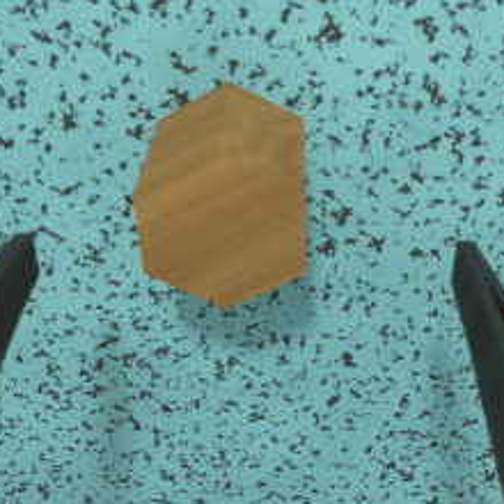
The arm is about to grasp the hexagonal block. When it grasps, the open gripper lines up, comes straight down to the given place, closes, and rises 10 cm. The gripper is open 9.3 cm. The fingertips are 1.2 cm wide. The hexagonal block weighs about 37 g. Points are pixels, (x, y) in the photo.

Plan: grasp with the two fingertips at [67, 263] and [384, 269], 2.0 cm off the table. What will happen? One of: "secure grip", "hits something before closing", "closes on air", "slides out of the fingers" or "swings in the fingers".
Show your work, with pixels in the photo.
Way in: clear.
The fingers overlap it by 2.0 cm from their tips.
They meet a corner or a slope.
That's too steep for friction to hold.
Answer: slides out of the fingers
